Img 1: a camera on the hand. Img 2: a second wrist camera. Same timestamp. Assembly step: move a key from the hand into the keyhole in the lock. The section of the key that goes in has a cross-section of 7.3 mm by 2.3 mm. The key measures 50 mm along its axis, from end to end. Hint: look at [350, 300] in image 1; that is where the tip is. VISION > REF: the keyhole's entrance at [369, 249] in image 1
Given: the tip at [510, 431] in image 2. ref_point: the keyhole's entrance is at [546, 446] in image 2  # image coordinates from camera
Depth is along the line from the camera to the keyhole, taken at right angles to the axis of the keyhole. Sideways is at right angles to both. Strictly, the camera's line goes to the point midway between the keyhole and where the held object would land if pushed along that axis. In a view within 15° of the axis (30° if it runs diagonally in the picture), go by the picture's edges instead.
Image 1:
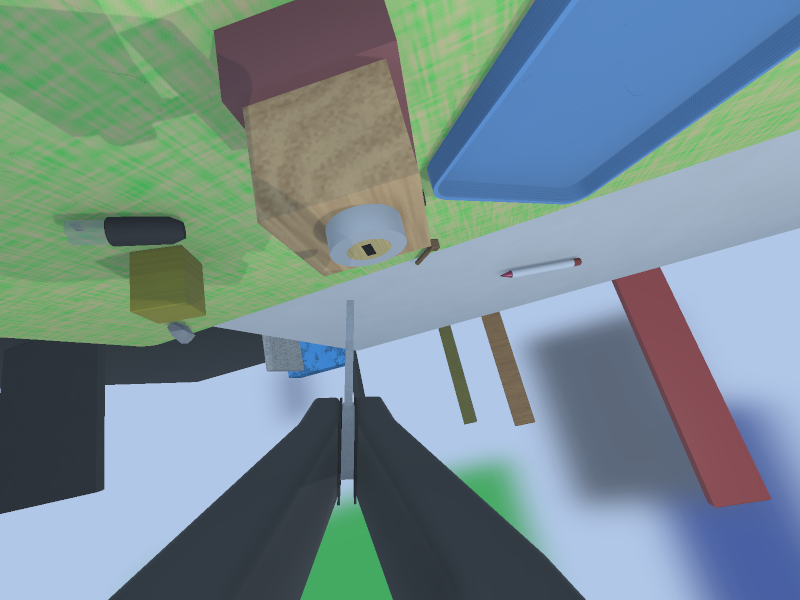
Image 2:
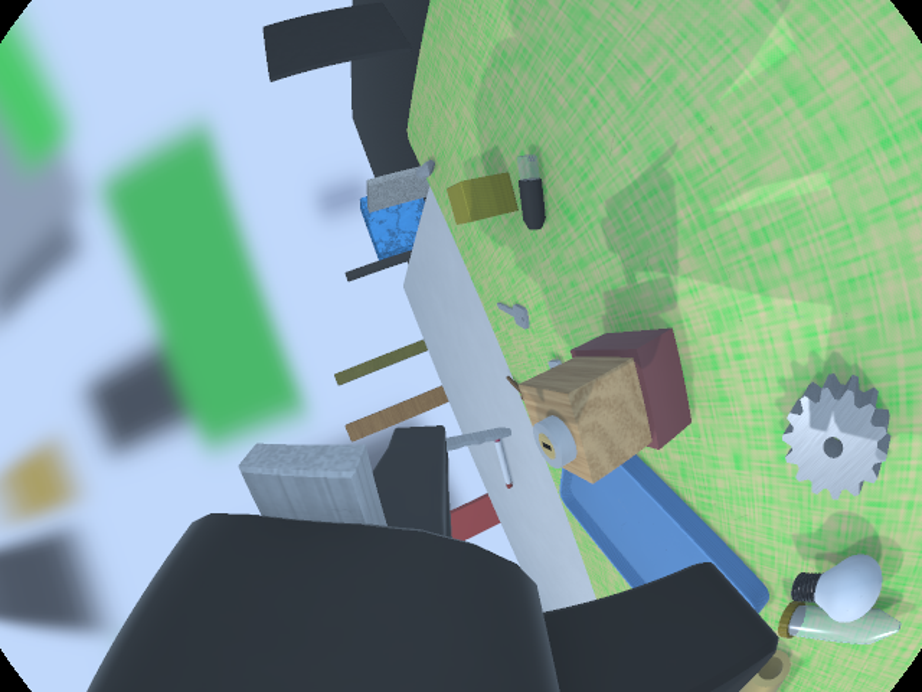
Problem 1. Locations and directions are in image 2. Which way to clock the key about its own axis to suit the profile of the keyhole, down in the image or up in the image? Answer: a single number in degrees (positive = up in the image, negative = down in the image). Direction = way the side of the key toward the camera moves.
17
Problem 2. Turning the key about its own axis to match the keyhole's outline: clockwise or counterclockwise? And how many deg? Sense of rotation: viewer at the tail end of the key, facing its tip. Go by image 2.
Counterclockwise, 17 deg
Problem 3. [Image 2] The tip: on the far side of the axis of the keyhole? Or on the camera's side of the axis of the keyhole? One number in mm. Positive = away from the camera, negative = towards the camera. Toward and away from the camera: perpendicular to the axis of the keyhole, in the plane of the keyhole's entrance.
3.5
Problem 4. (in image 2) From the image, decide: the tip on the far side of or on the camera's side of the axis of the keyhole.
Far side
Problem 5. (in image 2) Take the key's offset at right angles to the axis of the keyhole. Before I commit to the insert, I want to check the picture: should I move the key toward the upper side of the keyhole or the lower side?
Move it toward the lower side in the picture.
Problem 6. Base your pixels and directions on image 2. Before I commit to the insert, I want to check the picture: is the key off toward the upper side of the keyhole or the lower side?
It's off toward the upper side in the picture.
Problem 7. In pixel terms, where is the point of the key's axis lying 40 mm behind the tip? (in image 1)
[347, 435]
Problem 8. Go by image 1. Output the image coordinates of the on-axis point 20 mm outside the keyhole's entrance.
[383, 314]
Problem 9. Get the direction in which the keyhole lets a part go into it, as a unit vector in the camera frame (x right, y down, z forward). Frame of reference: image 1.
[-0.23, -0.94, 0.26]
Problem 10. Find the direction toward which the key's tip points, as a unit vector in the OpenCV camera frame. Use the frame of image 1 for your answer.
[-0.01, -0.98, 0.18]
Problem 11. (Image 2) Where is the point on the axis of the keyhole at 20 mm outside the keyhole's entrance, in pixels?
[507, 467]
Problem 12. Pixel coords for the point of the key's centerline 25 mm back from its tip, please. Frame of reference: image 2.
[456, 442]
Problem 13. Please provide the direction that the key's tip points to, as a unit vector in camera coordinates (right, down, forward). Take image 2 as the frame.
[0.97, -0.13, 0.21]
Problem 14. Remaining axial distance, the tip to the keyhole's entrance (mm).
10.7 mm
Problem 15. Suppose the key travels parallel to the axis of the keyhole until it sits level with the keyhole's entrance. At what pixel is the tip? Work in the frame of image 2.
[530, 421]
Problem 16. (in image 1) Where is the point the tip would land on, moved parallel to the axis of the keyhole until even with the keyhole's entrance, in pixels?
[344, 269]
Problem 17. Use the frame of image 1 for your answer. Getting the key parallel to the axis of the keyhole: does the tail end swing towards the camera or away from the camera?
Towards
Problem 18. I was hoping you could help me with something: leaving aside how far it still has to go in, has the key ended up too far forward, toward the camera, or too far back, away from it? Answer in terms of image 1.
back
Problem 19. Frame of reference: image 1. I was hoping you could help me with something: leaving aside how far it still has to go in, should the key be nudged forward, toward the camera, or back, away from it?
forward
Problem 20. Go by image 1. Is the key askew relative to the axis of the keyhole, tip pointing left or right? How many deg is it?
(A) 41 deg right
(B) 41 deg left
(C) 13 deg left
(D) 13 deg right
D
